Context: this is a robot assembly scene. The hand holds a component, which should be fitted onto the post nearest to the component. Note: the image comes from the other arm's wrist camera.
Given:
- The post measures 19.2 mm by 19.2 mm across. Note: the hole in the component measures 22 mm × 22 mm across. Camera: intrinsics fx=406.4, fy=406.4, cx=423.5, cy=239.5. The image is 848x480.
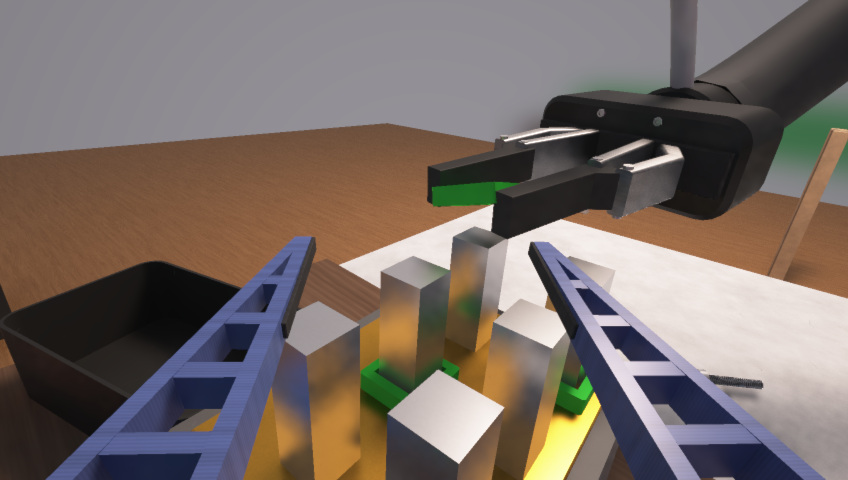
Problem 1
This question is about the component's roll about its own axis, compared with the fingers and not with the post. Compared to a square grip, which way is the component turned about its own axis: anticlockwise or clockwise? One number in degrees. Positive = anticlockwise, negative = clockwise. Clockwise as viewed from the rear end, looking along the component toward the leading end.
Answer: 11.4

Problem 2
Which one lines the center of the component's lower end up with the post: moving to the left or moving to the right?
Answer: Right

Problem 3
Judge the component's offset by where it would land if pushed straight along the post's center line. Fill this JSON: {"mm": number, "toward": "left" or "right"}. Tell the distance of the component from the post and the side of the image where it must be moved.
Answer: {"mm": 2.2, "toward": "right"}

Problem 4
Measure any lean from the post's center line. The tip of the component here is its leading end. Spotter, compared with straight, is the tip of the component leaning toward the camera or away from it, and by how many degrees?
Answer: Toward the camera, 18.2°

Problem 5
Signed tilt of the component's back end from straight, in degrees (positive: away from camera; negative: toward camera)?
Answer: +18.2°

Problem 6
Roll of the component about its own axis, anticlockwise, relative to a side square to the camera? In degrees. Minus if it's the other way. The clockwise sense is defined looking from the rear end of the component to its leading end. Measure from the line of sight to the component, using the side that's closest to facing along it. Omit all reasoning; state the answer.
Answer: -30.6

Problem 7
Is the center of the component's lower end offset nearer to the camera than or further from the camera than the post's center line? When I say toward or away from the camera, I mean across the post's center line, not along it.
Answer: Nearer

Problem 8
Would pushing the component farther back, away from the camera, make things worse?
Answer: No

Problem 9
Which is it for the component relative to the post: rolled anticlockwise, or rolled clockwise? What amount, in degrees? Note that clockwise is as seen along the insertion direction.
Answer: Clockwise, 0.6°

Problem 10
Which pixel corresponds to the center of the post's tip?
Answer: [481, 236]

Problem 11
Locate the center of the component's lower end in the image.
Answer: [480, 204]

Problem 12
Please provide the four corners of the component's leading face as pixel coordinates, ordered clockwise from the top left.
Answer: [431, 206], [494, 203], [527, 202], [469, 205]

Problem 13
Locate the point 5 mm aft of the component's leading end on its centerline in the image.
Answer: [479, 193]

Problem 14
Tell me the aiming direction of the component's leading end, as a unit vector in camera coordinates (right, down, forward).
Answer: [0.04, 1.00, 0.07]

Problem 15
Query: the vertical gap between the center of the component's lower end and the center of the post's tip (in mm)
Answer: 16.8 mm

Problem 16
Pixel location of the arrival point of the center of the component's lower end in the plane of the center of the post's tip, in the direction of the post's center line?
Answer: [476, 239]

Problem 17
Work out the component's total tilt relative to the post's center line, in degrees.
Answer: 20.1°
